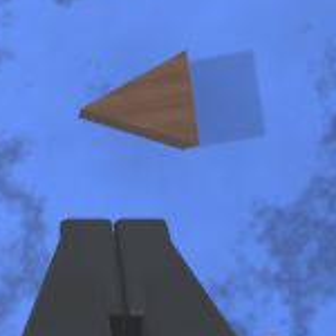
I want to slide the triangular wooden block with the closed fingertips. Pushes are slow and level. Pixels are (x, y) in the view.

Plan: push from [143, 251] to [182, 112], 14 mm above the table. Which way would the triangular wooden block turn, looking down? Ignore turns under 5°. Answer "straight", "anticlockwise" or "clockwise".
anticlockwise
